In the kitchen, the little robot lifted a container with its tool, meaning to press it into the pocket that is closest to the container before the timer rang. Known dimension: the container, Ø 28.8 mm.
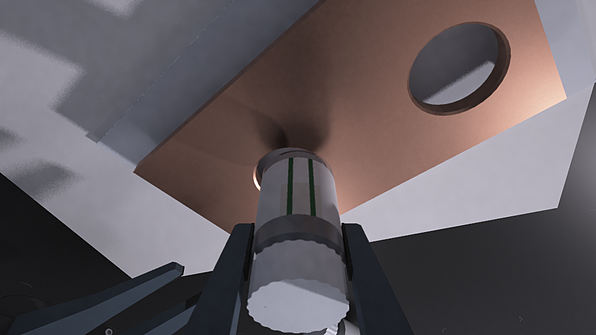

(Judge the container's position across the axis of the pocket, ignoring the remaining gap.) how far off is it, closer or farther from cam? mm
closer, 9.4 mm

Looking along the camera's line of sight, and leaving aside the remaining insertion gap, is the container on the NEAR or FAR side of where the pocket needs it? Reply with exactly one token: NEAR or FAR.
NEAR

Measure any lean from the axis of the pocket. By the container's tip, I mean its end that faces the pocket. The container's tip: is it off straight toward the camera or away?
Away, by 3°.

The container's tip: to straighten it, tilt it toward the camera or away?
Toward, by 3°.

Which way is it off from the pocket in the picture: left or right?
Right

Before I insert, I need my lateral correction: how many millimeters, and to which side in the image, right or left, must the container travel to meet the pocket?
2.9 mm, left
